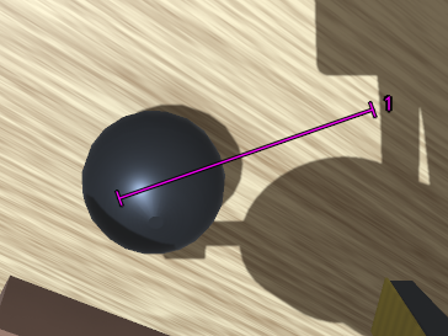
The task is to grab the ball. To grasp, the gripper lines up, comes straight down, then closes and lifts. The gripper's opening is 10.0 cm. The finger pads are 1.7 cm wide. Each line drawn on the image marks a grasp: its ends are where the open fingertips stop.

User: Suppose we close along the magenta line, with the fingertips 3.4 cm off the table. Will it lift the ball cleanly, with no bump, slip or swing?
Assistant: No
